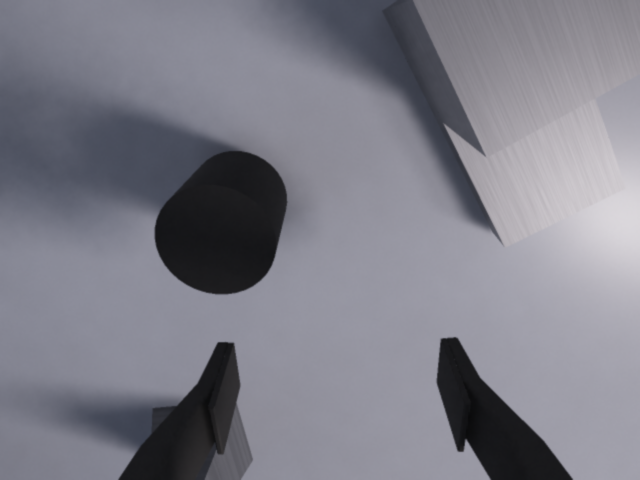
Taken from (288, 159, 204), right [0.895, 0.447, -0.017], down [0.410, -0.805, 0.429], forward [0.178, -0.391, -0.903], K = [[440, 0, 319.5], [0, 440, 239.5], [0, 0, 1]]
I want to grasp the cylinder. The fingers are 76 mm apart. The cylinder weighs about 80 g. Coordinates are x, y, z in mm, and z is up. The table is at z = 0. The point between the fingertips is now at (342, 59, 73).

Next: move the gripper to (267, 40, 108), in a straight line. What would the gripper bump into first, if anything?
Nothing
